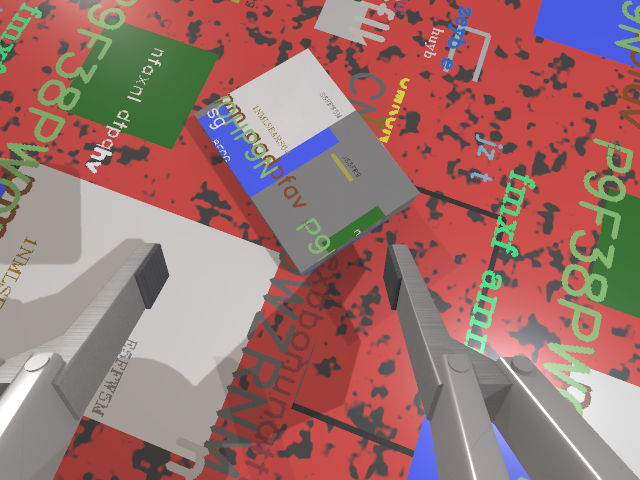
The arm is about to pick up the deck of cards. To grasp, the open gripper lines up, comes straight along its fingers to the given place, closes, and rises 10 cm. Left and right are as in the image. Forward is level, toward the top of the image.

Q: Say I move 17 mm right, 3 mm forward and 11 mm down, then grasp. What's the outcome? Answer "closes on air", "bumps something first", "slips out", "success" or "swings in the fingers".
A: slips out
